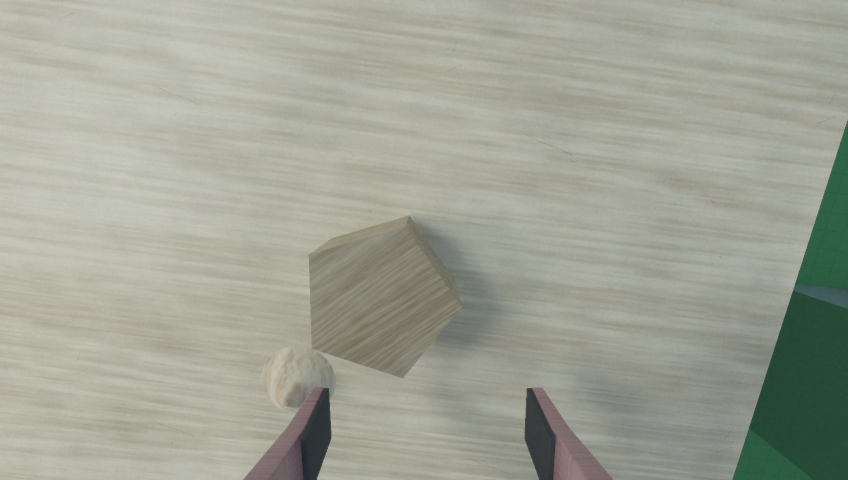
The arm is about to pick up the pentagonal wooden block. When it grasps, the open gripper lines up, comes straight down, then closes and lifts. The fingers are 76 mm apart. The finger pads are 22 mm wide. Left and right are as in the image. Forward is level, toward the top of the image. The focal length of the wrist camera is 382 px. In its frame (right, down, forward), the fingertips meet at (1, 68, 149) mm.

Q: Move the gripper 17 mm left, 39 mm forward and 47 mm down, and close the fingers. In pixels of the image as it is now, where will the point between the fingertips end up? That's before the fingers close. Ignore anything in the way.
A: (393, 282)

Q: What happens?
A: It's held firmly, and lifts cleanly.

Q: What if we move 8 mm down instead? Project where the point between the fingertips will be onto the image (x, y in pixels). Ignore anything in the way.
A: (427, 400)

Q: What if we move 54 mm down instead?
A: (427, 349)

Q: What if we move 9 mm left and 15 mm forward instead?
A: (405, 376)
